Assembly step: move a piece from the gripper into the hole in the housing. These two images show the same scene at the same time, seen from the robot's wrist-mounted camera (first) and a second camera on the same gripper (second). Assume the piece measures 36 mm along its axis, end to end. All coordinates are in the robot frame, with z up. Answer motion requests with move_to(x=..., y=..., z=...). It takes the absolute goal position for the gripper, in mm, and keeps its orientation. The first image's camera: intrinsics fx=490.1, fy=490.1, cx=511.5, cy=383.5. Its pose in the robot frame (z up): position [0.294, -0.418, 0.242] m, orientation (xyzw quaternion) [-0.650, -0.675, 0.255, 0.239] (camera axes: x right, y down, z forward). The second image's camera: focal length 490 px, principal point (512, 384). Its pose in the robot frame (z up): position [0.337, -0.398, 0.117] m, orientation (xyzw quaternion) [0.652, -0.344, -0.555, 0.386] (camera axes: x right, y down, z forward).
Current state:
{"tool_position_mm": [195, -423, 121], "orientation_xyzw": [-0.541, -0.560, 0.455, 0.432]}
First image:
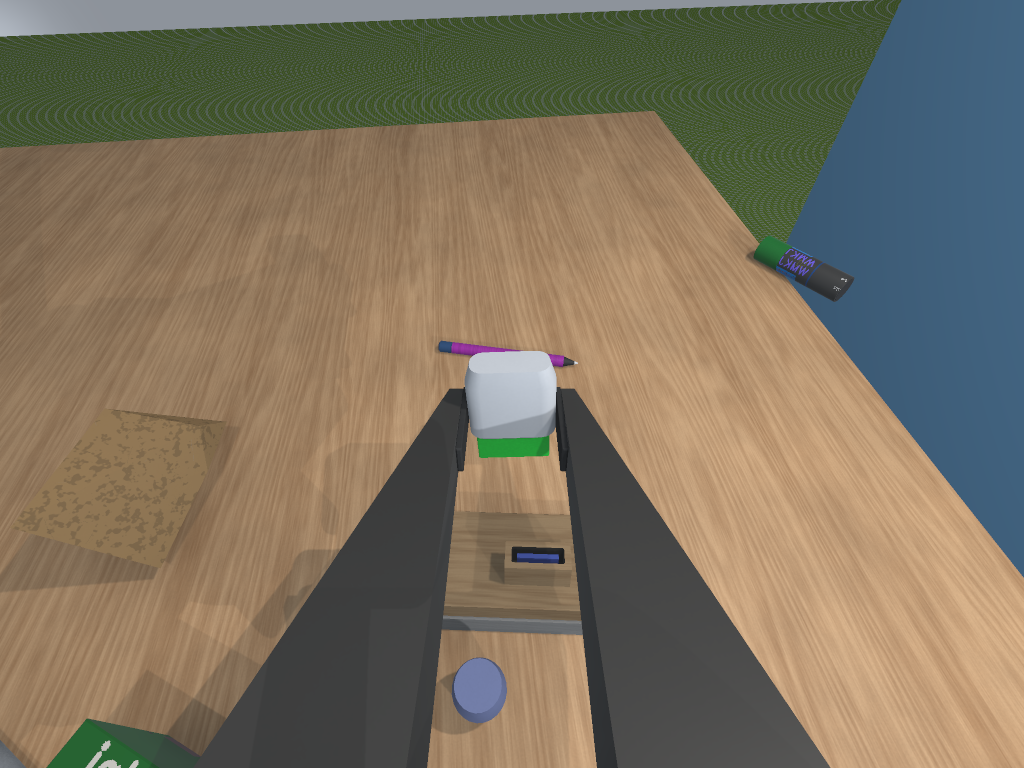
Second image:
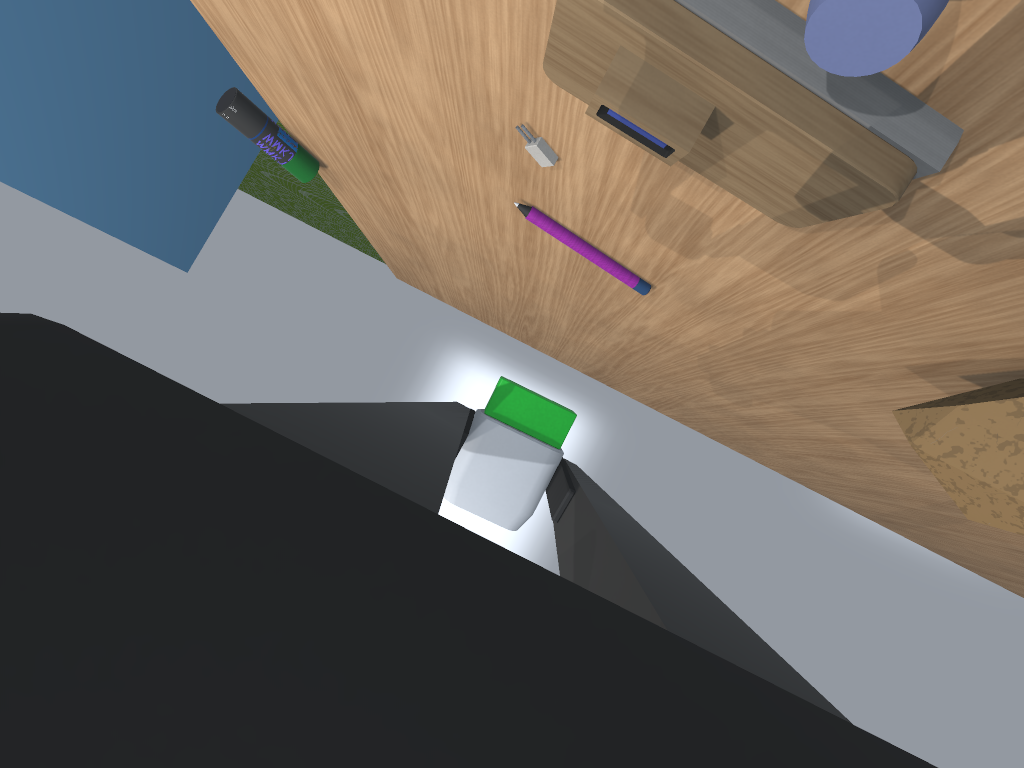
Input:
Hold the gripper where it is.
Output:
move_to(x=195, y=-423, z=121)
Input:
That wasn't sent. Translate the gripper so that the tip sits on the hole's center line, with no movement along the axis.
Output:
move_to(x=184, y=-413, z=119)
